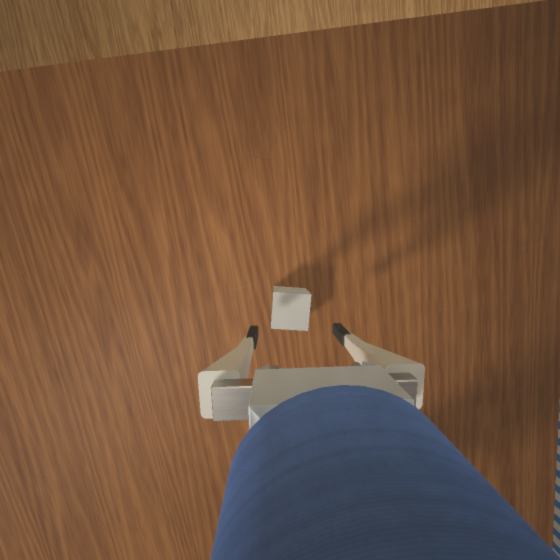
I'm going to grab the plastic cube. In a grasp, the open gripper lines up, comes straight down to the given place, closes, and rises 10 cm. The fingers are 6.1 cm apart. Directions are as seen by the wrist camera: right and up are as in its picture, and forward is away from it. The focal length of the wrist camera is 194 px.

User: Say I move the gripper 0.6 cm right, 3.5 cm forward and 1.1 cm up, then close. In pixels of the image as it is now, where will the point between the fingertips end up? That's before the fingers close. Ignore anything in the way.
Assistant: (298, 309)

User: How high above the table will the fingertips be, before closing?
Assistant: 2.7 cm

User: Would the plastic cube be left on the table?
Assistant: No.
